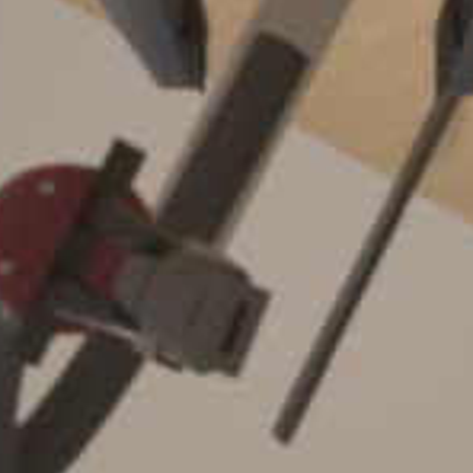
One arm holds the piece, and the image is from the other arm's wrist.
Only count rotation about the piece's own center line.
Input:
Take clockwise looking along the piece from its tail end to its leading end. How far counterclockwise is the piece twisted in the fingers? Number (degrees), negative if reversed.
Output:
-4

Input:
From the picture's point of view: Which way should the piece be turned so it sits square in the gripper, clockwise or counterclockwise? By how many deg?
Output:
clockwise, 4 degrees

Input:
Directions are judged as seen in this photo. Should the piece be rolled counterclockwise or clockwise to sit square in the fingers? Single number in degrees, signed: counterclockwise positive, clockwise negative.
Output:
-4
